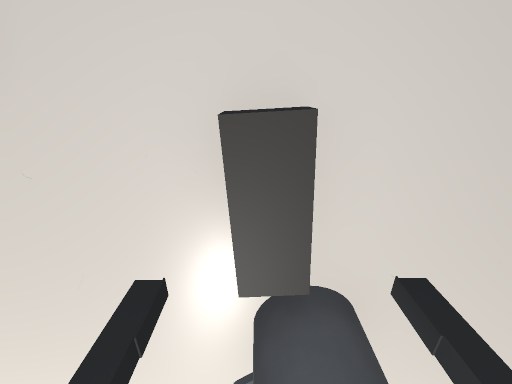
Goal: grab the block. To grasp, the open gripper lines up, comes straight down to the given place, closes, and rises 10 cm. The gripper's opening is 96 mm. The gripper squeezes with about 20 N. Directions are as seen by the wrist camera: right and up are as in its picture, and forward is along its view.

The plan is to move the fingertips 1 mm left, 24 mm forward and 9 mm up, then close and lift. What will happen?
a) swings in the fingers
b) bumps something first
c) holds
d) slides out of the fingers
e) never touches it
e

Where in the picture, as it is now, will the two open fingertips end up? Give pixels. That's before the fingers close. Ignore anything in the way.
(182, 250) and (363, 249)
